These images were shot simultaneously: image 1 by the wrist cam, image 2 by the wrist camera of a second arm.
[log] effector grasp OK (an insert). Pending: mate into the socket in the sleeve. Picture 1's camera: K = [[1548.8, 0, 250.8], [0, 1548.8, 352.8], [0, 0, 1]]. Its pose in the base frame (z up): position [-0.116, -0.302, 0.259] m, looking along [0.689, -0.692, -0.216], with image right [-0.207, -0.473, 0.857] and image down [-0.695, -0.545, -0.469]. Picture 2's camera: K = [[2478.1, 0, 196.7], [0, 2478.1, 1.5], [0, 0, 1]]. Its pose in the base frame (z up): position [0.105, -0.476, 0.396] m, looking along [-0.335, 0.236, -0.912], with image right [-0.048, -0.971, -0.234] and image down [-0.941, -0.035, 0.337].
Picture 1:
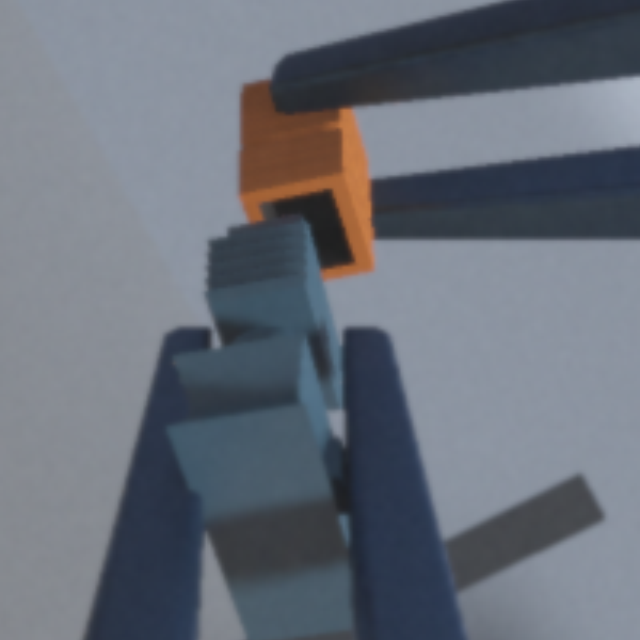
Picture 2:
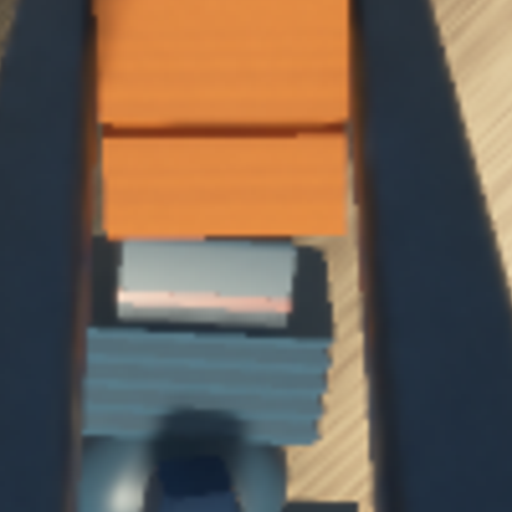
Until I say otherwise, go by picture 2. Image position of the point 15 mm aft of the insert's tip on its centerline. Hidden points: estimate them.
[191, 356]
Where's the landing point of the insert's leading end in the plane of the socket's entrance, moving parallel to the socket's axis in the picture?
[207, 152]
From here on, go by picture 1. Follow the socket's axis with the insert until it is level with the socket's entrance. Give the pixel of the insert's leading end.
[276, 232]
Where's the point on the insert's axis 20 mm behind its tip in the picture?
[276, 364]
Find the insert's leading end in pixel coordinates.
[276, 259]
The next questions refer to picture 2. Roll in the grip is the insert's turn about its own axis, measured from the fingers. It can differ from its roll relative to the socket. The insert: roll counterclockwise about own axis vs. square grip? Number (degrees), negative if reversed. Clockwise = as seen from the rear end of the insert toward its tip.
13
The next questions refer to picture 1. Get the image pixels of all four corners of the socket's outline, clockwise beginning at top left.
[257, 203], [331, 187], [356, 263], [285, 277]
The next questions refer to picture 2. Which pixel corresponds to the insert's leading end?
[208, 205]
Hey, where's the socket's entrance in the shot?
[225, 181]
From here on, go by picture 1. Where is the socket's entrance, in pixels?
[307, 234]
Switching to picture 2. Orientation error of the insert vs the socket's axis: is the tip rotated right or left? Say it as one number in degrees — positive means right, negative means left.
6
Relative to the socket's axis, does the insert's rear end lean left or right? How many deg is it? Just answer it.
6° left
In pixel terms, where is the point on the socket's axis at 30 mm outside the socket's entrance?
[229, 477]
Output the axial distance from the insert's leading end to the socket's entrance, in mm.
5
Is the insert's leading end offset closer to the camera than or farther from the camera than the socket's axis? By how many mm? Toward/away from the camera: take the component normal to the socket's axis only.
4 mm farther
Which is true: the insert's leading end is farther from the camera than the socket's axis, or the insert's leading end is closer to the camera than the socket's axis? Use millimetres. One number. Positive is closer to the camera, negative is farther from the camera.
-4
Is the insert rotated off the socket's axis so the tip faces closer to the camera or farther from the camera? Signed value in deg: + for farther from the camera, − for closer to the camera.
1
